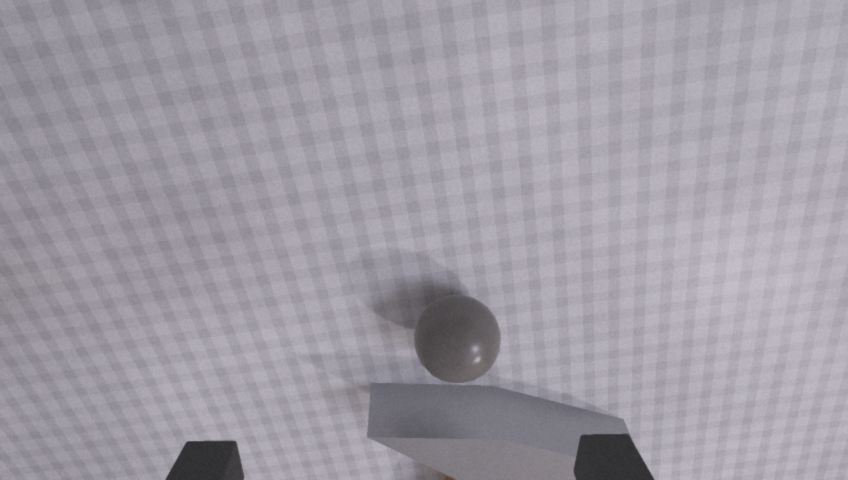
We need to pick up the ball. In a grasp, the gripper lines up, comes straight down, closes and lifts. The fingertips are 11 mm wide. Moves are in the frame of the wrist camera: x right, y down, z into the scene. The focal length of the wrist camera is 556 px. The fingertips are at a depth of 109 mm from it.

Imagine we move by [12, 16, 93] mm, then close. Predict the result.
The fingers miss it, and close on air.
